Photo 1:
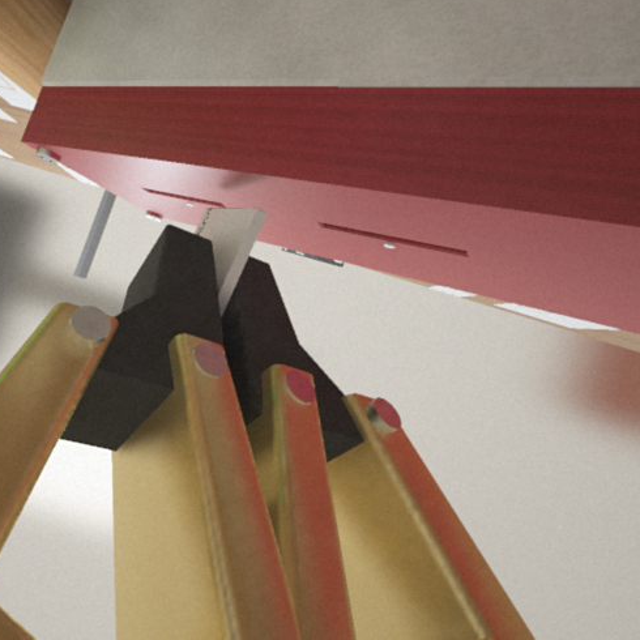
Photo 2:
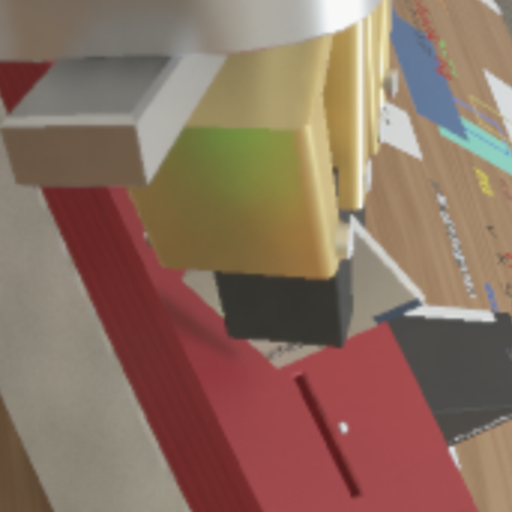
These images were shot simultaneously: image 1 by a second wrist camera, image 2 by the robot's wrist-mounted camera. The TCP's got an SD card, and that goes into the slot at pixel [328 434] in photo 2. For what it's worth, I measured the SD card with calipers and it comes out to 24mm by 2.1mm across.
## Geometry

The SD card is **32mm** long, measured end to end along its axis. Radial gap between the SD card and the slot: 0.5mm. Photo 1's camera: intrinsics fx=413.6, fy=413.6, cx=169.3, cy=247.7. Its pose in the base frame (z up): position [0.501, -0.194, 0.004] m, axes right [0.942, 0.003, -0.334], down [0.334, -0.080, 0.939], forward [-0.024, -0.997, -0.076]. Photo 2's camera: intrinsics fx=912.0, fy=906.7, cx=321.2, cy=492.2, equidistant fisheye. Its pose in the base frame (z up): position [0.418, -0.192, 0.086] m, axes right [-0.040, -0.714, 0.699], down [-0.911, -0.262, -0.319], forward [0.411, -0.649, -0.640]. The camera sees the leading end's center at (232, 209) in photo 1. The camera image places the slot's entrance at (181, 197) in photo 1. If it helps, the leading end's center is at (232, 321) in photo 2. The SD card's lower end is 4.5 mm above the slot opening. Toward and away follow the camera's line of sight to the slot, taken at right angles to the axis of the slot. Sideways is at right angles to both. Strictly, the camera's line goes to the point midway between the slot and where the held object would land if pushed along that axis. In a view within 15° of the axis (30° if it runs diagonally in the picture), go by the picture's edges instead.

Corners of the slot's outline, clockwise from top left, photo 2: (294, 376), (303, 372), (362, 492), (353, 497)
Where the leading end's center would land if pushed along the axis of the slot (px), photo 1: (240, 188)
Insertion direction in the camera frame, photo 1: [0.33, -0.94, 0.08]

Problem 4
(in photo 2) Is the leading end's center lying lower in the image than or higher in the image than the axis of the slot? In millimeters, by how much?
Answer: Higher, 26 mm

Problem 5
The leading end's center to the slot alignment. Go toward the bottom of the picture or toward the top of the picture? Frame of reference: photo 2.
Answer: Down

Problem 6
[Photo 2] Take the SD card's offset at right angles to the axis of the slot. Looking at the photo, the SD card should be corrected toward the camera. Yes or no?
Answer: No

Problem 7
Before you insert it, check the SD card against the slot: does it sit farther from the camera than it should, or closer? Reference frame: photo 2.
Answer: Closer
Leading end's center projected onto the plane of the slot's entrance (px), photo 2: (215, 332)
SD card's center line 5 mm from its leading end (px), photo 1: (221, 233)
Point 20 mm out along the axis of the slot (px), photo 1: (155, 270)

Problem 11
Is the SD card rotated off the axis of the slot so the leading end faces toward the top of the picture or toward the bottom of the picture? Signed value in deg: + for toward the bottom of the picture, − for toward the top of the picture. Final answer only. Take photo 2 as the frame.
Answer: -6

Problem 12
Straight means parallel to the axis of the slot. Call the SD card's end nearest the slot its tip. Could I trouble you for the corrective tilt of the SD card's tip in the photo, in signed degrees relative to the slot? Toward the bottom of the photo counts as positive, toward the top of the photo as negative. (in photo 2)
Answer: +6°
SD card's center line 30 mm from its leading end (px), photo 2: (367, 253)
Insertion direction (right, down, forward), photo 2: [-0.70, 0.32, 0.64]
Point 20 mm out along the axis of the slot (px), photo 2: (410, 393)
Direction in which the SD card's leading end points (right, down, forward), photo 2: [-0.74, 0.23, 0.64]

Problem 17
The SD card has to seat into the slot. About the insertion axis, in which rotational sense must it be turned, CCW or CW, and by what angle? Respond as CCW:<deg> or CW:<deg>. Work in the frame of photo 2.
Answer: CW:37

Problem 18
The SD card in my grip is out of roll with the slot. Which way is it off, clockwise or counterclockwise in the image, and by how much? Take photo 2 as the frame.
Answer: Counterclockwise, by 37°.
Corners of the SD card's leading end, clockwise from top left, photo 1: (205, 207), (257, 207), (268, 213), (213, 211)

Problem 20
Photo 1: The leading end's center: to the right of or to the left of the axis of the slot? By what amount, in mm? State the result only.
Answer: Right, 11 mm
